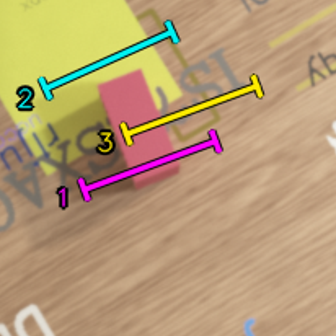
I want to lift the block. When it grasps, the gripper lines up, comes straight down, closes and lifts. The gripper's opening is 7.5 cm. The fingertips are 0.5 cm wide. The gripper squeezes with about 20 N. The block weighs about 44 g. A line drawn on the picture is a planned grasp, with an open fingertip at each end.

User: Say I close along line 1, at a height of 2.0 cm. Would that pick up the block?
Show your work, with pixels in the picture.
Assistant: Open fingertips: (84, 189) and (215, 141)
Way in: clear.
The fingers overlap it by 1.5 cm from their tips.
Width at the pads: 2.4 cm
Once gripped, the pads press on it head-on.
Weight: about 44 g
Center of mass: (138, 130), 2.0 cm horizontally from the middle of where it's gripped
The pads can hold that.
Answer: Yes
